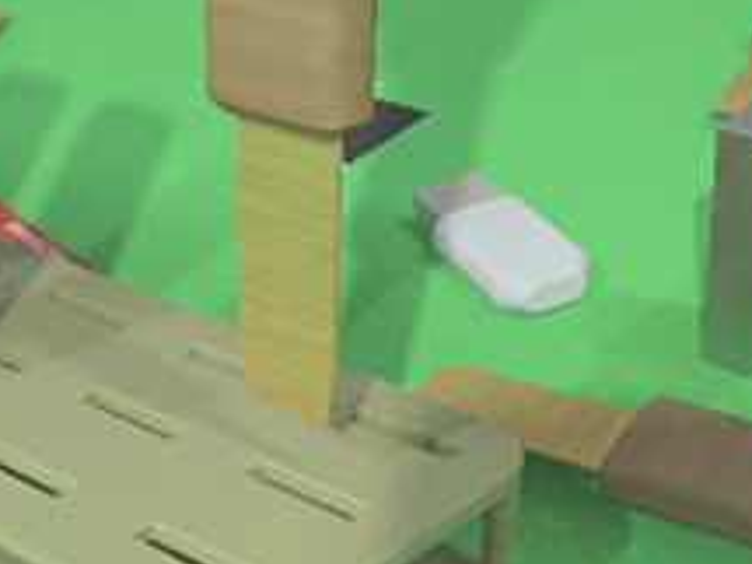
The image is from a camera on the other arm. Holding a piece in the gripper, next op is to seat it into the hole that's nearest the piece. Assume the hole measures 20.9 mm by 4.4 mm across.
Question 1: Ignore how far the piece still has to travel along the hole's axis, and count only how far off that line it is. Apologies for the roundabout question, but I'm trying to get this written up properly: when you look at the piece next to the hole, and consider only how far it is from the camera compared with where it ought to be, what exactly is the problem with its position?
It's too far from the camera
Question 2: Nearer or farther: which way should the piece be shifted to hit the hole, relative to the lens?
Nearer
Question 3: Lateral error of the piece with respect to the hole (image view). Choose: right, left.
Left
